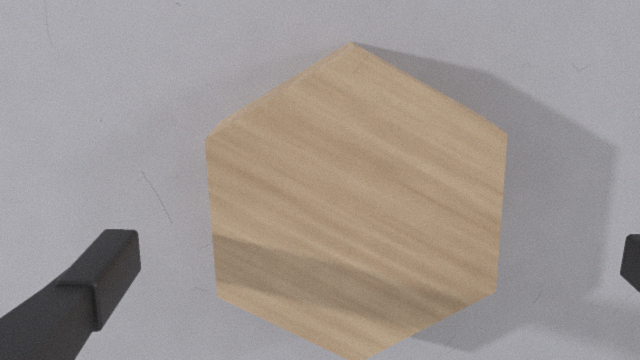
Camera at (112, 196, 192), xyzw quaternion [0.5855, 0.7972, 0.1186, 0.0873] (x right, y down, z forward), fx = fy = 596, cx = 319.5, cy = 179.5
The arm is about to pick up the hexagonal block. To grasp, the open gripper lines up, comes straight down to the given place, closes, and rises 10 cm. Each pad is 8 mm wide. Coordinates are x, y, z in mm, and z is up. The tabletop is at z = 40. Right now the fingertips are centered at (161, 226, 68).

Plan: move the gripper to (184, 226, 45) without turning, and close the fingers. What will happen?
It slips out as the fingers close.

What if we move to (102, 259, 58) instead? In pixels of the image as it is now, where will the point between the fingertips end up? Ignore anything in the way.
(609, 39)
